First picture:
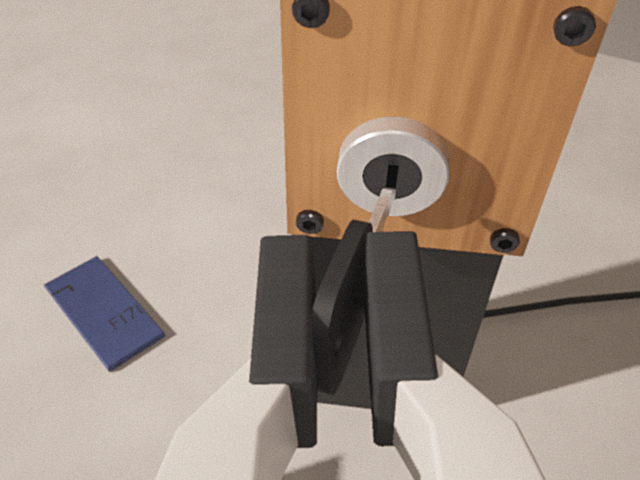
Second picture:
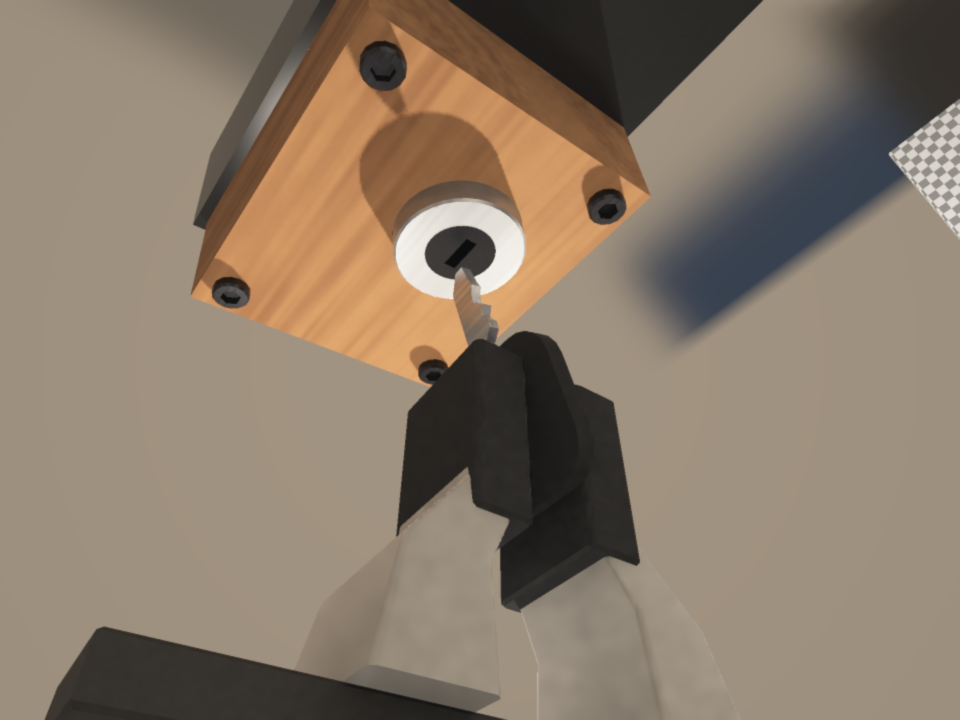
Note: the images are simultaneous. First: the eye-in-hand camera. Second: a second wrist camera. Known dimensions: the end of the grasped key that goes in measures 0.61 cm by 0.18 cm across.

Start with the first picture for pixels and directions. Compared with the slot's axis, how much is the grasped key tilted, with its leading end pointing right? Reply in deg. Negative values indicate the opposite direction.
12
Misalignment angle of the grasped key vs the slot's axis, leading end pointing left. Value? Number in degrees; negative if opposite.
-12
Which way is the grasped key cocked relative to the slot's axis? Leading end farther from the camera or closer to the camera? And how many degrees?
1° farther
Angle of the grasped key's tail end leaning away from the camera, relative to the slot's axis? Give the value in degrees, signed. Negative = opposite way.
-1
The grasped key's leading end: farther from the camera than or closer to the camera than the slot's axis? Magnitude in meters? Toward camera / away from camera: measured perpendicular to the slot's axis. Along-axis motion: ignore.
0.0000 m
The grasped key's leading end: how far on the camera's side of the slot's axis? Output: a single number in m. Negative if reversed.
0.0000
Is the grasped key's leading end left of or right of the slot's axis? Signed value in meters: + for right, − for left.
-0.0001
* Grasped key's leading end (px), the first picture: (390, 192)
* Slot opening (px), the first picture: (392, 177)
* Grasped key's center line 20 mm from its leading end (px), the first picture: (361, 263)
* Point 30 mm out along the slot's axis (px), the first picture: (385, 292)
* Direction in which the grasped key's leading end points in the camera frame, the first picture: [0.34, -0.67, 0.66]
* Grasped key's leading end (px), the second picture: (462, 271)
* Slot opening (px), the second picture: (460, 253)
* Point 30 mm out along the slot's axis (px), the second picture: (476, 394)
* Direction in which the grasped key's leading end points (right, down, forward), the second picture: [-0.26, -0.82, 0.51]
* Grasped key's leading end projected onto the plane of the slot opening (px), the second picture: (460, 253)
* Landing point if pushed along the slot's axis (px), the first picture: (391, 177)
